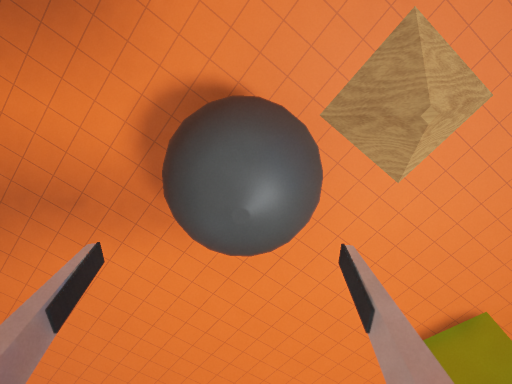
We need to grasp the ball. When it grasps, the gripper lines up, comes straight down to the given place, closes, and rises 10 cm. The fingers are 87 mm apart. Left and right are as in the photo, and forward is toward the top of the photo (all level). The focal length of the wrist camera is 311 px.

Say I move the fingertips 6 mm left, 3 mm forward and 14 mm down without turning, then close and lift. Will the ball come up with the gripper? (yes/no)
no

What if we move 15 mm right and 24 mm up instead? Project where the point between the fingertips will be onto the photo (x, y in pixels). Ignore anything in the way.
[265, 300]

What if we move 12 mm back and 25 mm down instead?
[227, 241]

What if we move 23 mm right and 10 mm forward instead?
[285, 227]

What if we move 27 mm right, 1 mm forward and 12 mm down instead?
[292, 232]

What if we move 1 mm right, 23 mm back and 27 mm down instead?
[231, 258]

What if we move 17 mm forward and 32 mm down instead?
[226, 176]
